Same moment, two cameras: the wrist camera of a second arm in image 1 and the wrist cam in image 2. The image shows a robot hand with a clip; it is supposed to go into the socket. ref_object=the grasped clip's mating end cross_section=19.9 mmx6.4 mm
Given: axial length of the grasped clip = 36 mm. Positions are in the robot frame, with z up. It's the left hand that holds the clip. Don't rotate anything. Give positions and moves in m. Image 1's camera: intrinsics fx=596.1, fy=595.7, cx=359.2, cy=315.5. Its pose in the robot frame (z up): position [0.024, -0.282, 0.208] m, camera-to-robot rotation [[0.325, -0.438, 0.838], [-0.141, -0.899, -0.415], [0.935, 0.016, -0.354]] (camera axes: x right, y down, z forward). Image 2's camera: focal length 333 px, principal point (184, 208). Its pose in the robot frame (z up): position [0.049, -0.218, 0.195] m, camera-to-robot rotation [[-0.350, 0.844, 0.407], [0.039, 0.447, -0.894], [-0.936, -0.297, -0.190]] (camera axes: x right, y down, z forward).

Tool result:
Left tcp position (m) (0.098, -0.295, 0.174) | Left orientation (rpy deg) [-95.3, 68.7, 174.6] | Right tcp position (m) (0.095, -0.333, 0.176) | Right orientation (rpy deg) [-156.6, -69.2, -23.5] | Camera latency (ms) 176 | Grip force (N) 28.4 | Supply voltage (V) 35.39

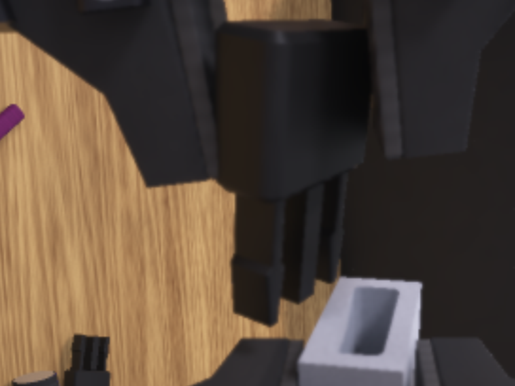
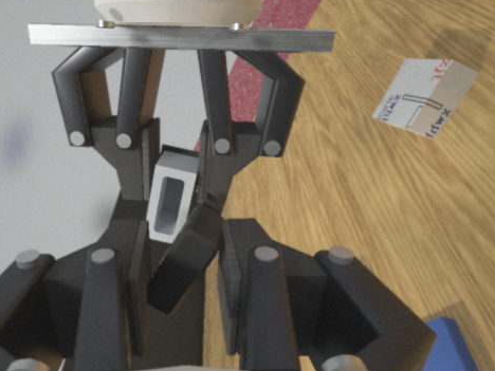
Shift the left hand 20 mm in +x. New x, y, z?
(0.118, -0.295, 0.174)
